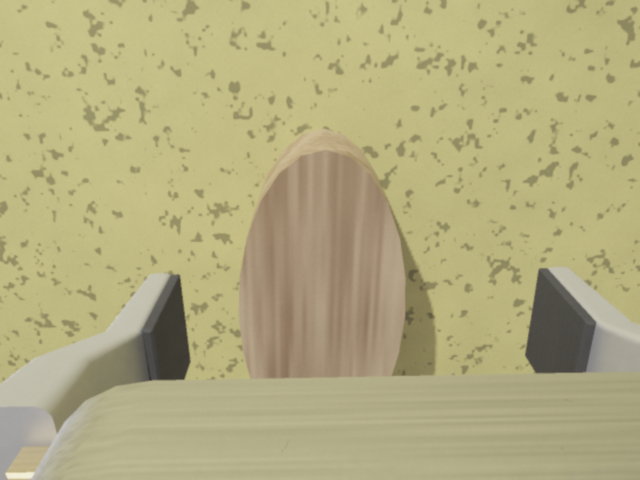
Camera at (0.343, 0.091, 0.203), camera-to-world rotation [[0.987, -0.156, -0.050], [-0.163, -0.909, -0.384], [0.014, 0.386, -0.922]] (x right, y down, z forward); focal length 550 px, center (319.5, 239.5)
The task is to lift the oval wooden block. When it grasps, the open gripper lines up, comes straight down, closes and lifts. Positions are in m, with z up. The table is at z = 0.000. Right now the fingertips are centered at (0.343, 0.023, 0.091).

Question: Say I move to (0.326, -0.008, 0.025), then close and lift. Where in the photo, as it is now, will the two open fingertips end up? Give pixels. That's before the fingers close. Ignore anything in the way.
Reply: (202, 306) and (421, 302)

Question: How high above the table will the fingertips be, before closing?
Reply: 0.025 m

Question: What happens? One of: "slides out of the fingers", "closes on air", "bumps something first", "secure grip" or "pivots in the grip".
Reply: secure grip
